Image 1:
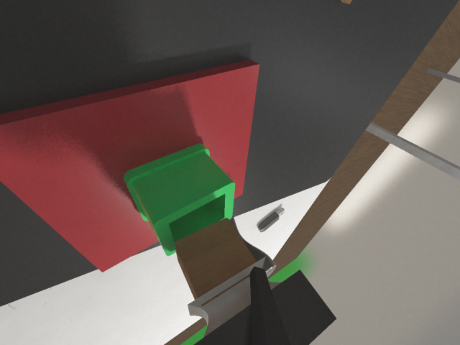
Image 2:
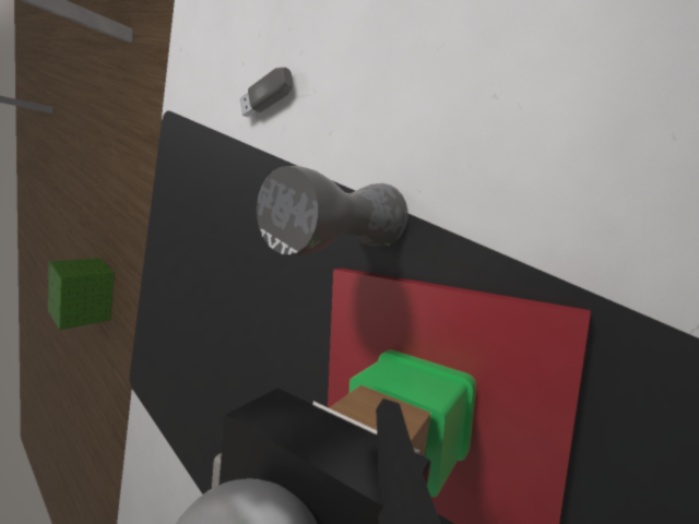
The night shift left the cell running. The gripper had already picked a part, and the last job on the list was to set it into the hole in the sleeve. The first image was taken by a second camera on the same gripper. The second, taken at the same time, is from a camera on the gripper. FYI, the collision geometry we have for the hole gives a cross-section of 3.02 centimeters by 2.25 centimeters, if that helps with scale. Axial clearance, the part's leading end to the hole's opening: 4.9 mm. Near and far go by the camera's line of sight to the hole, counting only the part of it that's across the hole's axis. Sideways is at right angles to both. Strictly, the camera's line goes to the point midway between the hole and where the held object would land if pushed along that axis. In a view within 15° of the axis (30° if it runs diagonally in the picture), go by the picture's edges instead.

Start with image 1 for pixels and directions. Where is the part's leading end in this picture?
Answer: (201, 238)

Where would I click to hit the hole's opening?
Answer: (200, 220)

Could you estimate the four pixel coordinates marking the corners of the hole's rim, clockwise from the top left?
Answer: (168, 223), (225, 193), (224, 217), (175, 246)

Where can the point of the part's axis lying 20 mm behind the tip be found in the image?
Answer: (220, 273)

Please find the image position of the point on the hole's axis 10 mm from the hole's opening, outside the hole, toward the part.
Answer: (210, 235)

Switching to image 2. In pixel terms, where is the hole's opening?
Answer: (390, 433)

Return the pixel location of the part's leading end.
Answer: (391, 422)

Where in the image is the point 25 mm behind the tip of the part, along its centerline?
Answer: (359, 458)

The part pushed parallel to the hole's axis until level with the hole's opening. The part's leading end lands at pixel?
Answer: (397, 416)

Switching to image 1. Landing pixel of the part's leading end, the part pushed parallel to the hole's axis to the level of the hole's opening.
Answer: (196, 230)

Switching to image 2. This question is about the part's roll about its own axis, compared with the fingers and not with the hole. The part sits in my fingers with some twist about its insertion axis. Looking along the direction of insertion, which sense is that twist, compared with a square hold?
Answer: Counterclockwise

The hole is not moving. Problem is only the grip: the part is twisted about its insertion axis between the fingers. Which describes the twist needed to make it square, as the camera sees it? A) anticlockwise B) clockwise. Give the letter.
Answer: B

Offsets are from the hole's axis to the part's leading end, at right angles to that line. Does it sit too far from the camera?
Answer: No.

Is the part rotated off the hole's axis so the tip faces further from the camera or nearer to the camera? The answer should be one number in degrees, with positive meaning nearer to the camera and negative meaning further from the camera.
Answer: -5.6

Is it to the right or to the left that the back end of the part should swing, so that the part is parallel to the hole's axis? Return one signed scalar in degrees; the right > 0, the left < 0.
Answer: -1.9

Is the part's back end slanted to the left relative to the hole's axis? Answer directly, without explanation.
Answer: No
